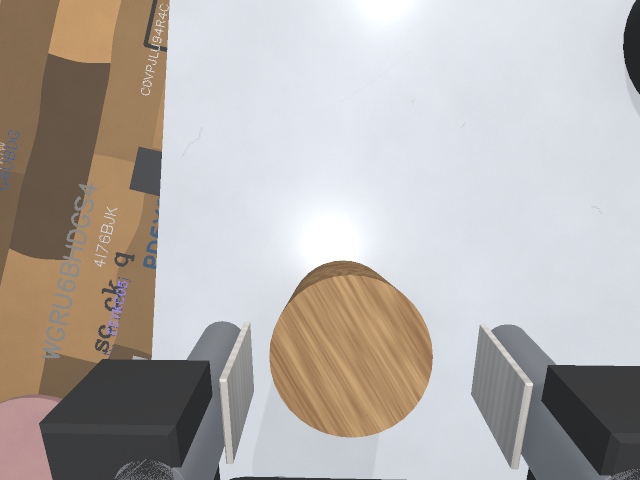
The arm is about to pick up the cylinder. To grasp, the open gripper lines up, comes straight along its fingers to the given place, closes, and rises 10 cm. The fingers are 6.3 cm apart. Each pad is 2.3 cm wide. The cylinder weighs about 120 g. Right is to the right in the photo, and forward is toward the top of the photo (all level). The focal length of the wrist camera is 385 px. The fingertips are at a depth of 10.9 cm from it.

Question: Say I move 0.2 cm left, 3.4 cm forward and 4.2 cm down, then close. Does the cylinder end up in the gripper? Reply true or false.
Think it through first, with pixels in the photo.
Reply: Open fingertips: [269, 237] and [430, 238]
Their height above the table: 5.9 cm
Way in: clear.
The fingers overlap it by 1.8 cm from their tips.
They only catch its edge, so the first finger pushes it aside.
Answer: false
